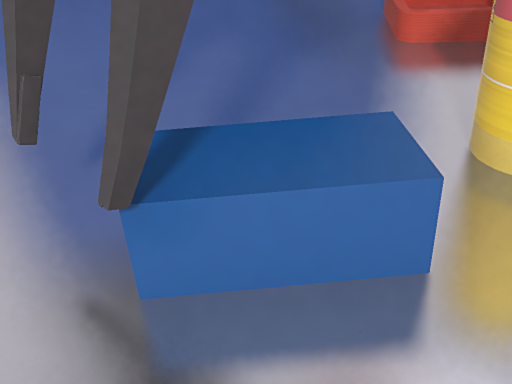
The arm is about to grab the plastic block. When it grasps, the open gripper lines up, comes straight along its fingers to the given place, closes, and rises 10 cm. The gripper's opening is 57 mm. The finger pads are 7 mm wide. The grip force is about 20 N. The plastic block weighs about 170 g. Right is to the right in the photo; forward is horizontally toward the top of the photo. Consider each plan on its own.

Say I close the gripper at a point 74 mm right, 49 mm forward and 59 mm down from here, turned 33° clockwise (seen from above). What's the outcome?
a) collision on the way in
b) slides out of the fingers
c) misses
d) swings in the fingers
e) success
a

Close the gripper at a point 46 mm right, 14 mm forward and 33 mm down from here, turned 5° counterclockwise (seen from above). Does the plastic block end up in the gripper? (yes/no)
no

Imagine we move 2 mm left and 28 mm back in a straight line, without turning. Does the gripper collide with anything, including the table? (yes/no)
no

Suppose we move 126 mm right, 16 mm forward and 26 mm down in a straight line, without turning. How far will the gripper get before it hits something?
About 28 mm
